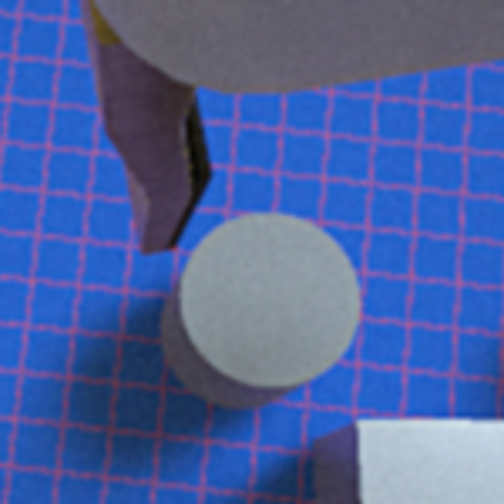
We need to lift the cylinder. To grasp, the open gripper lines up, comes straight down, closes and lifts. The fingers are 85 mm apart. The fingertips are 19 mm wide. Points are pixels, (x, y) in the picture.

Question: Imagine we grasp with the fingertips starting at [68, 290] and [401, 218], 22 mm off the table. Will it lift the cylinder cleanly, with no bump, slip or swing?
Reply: Yes
